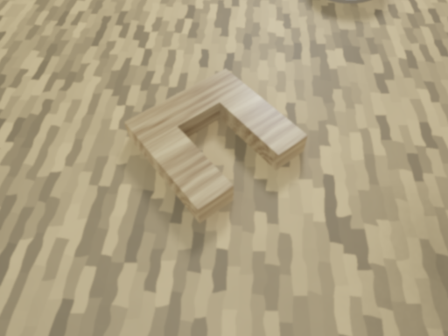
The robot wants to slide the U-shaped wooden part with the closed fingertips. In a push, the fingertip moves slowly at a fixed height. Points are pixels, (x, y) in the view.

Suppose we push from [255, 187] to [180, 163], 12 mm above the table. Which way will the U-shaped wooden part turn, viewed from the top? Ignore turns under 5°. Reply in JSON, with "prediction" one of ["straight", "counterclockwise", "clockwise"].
{"prediction": "clockwise"}
